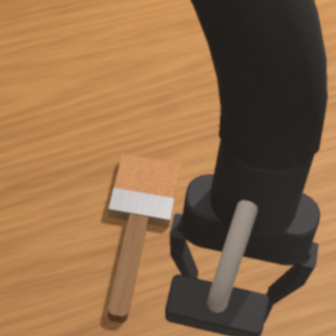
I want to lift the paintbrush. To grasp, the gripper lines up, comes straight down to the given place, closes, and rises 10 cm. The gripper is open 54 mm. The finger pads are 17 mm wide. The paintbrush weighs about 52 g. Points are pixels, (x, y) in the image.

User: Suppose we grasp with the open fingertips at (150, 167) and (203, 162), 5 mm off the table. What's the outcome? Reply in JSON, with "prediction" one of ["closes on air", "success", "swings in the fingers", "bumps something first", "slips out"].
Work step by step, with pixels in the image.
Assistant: Way in: a finger hits the paintbrush at (149, 159).
Answer: {"prediction": "bumps something first"}
